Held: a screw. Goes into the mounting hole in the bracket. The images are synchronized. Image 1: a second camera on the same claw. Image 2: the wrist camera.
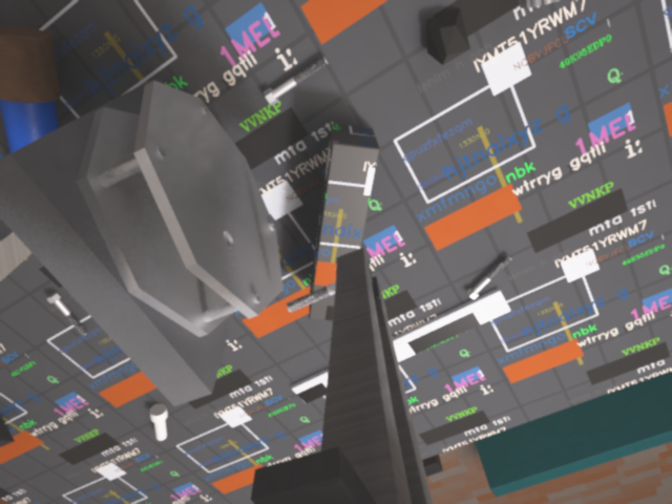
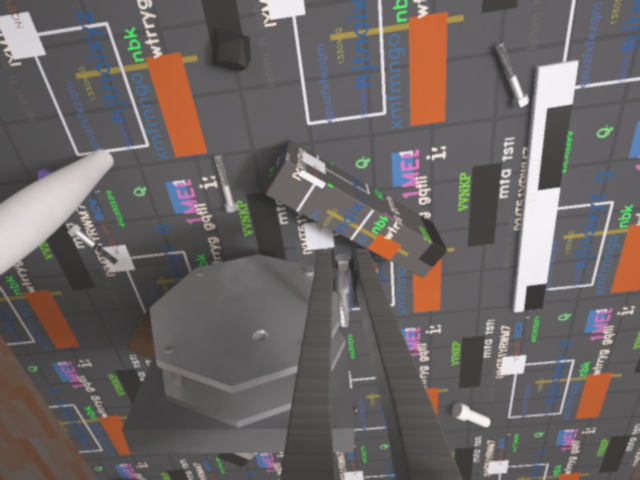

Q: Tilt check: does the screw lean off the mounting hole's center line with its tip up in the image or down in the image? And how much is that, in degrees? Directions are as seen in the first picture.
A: Down, 2.3 degrees

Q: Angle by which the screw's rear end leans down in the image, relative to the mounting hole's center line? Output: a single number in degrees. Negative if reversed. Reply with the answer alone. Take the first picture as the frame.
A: -2.3

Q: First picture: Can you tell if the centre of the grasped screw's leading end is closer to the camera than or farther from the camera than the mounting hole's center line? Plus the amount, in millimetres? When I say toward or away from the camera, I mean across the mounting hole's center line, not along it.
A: Farther, 21.3 mm

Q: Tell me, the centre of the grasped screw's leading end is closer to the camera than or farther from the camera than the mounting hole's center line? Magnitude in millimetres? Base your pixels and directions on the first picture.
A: Farther, 21.3 mm

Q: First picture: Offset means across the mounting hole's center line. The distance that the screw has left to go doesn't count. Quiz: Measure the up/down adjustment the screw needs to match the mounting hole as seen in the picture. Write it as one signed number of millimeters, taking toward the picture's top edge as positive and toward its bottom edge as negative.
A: +37.3 mm

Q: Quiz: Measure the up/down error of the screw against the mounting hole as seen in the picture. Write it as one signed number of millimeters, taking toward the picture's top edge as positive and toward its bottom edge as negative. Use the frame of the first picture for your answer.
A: -37.3 mm

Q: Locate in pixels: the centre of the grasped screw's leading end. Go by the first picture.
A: (288, 307)

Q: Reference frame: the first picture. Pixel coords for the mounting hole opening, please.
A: (228, 239)

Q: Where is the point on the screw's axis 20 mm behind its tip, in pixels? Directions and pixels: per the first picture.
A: (327, 291)

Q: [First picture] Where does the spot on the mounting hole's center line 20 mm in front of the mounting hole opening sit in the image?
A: (271, 222)

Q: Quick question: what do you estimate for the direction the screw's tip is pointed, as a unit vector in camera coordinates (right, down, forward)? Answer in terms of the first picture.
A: [-0.89, 0.40, 0.21]

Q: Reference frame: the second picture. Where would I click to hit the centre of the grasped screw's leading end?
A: (343, 324)

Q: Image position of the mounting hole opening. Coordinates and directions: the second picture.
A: (260, 335)

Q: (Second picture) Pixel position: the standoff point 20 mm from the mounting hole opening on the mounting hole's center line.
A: (257, 305)

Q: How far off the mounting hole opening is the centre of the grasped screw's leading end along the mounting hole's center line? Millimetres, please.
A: 6.2 mm

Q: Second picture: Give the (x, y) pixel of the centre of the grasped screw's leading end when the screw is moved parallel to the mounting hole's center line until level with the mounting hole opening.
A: (343, 333)

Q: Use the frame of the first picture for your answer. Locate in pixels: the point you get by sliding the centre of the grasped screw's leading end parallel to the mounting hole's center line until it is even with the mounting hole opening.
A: (276, 311)
